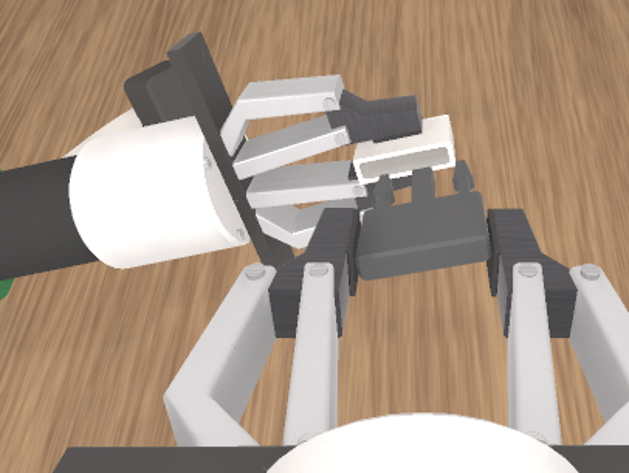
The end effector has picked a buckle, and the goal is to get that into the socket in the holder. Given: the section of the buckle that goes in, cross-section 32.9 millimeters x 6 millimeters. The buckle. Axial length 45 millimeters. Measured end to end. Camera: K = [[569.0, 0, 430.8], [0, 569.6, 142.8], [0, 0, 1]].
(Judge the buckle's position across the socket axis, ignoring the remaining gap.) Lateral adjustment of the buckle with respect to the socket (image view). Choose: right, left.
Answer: Left
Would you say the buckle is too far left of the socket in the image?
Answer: No
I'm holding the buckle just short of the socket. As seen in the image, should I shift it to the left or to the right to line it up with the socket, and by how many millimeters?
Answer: To the left, 7.1 mm
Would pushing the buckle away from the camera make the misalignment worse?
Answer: No
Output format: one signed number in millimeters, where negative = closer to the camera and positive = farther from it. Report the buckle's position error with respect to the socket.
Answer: -8.1
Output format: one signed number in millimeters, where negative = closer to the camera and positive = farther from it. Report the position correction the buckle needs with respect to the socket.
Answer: 8.1
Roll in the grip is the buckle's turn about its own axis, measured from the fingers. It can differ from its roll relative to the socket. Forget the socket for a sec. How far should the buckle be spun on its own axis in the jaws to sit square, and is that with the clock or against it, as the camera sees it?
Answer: 12 degrees with the clock
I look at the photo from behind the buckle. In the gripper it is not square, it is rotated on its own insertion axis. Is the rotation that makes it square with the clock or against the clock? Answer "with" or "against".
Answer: with
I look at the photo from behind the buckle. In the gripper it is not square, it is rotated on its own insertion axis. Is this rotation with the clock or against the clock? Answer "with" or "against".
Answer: against
